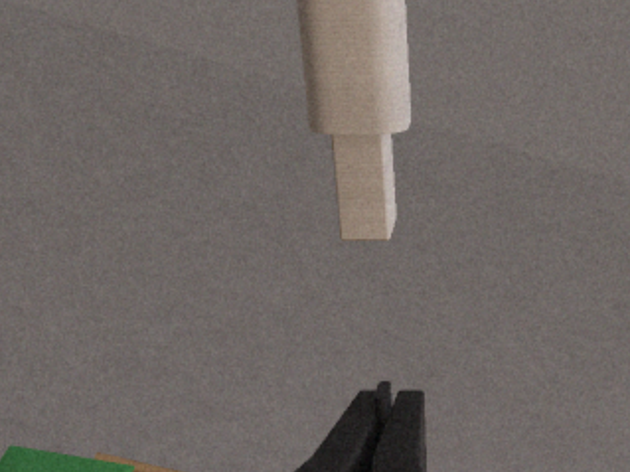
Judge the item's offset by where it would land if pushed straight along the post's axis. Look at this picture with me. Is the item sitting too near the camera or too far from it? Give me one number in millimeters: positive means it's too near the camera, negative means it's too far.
+7.0 mm
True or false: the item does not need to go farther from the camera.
False
